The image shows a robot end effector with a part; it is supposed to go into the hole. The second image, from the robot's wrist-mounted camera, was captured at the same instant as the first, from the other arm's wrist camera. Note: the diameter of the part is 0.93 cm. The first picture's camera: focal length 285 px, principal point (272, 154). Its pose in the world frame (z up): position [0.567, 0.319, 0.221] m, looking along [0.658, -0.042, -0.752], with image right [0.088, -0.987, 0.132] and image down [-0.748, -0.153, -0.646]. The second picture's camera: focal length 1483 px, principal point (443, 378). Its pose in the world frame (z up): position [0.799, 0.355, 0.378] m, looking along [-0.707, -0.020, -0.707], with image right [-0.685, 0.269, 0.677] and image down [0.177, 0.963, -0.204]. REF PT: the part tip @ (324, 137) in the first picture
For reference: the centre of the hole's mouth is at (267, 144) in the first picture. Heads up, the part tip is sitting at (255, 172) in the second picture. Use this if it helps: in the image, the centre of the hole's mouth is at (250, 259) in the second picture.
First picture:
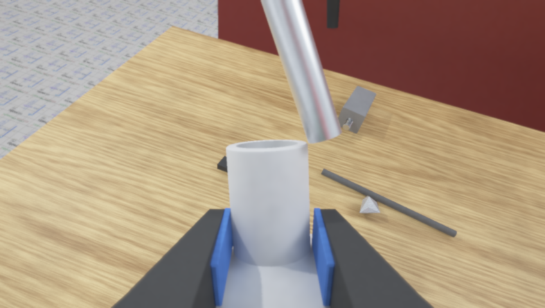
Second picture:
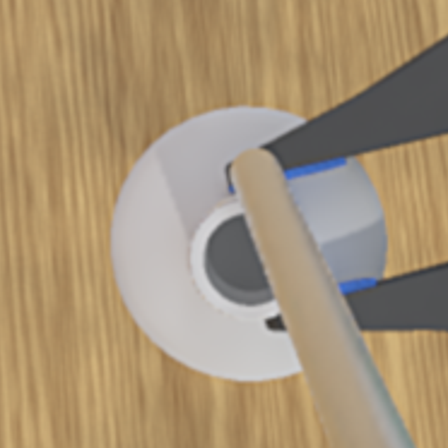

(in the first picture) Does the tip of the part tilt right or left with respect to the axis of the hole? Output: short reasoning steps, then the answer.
Tip at (324, 137)
30 mm back along its center line: (288, 23)
If it were straight, that would be at (322, 18)
The difference has a component of 34.8 px left
At about 4.05 px/mm, that's 34.8 / 4.05 = 8.6 mm
Its back end leans asin(8.6 / 30) = 17° that way, so its tip points right
Answer: Right

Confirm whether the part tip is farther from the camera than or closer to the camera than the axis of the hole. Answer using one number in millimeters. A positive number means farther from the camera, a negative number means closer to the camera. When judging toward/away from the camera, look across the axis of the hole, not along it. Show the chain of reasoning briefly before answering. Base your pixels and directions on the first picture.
Tip at (324, 137), hole at (267, 144)
Gap along the axis ≈ 1.8 mm
Pushed straight in, it lands at (324, 143)
Its miss has a component of 1.7 px closer to the camera
Scale that way ≈ 0.44 px/mm
Offset = 1.7 / 0.44 = 3.9 mm
Answer: -3.9

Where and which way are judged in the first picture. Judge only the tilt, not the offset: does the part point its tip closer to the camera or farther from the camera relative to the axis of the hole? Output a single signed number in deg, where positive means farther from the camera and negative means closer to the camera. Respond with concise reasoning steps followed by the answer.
If it were straight, the part would be seen about 84° from end-on
It's seen about 79° from end-on
Its back end leans 84 - 79 = 5° closer to the camera, so its tip points farther from the camera
Answer: 5
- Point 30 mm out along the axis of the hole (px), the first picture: (261, 33)
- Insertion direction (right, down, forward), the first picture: [0.05, 0.99, 0.15]
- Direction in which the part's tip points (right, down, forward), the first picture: [0.33, 0.92, 0.19]
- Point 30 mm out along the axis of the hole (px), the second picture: (250, 273)
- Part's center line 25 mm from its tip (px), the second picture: (273, 215)
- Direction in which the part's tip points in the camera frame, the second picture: [-0.24, -0.41, 0.88]
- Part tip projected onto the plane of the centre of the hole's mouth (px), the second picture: (255, 172)

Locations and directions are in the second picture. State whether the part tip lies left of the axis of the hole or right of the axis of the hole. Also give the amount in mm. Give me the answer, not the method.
1.1 mm right

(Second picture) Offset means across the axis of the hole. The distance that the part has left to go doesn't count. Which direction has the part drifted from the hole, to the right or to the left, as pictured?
It has drifted to the right.
